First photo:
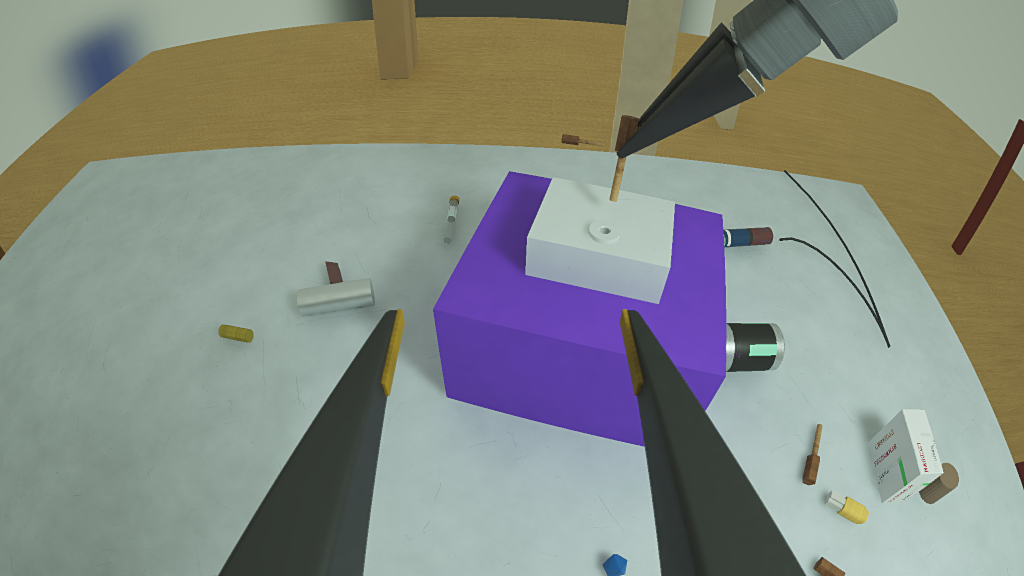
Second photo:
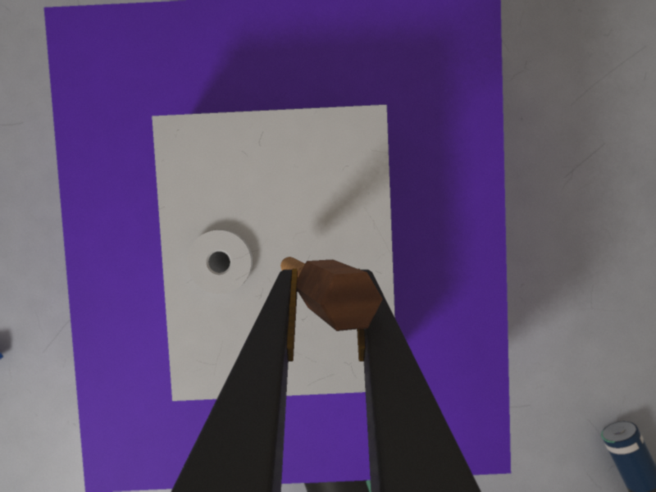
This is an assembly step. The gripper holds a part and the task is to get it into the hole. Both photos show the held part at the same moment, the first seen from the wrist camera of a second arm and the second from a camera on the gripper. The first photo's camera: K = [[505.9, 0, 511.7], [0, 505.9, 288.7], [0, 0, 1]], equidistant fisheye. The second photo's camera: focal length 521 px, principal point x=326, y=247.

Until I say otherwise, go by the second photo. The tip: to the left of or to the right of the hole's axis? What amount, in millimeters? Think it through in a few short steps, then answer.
Tip at x=289, y=265, hole at x=219, y=262
Gap along the axis ≈ 8.8 mm
Pushed straight in, it lands at x=291, y=262
Its miss has a component of 72.0 px to the right
Scale that way ≈ 3.06 px/mm
Offset = 72.0 / 3.06 = 23.5 mm
Answer: Right, 23.5 mm

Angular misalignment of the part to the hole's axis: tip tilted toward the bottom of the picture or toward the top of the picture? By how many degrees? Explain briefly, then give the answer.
Tip at x=289, y=265
50 mm back along its center line: x=337, y=293
If it were straight, that would be at x=272, y=290
The difference has a component of 4.1 px toward the bottom of the picture
At about 4.59 px/mm, that's 4.1 / 4.59 = 0.9 mm
Its rear end leans asin(0.9 / 50) = 1° that way, so its tip points toward the top of the picture
Answer: Up, 1°

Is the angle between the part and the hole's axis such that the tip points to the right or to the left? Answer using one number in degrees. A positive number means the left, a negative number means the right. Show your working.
Tip at x=289, y=265
50 mm back along its center line: x=337, y=293
If it were straight, that would be at x=272, y=290
The difference has a component of 64.8 px to the right
At about 4.63 px/mm, that's 64.8 / 4.63 = 14.0 mm
Its rear end leans asin(14.0 / 50) = 16° that way, so its tip points to the left
Answer: 16

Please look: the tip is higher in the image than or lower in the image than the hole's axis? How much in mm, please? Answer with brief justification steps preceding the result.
Tip at x=289, y=265, hole at x=219, y=262
Gap along the axis ≈ 8.8 mm
Pushed straight in, it lands at x=291, y=262
Its miss has a component of 0.2 px toward the bottom of the picture
Scale that way ≈ 3.05 px/mm
Offset = 0.2 / 3.05 = 0.1 mm
Answer: Lower, 0.1 mm
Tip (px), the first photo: x=613, y=200
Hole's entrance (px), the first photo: x=604, y=230
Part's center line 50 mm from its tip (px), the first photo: x=627, y=131
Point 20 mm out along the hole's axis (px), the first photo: x=608, y=206
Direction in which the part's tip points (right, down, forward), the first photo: [-0.13, 0.85, 0.51]
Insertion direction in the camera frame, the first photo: [-0.02, 0.70, 0.72]
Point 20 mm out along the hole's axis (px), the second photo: x=204, y=269
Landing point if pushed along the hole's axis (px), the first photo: x=611, y=210

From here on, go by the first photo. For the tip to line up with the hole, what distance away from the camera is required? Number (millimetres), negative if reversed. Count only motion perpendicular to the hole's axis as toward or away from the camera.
-23.4

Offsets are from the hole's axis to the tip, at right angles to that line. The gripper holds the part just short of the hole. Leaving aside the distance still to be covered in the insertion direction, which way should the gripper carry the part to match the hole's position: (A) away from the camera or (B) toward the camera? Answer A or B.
B
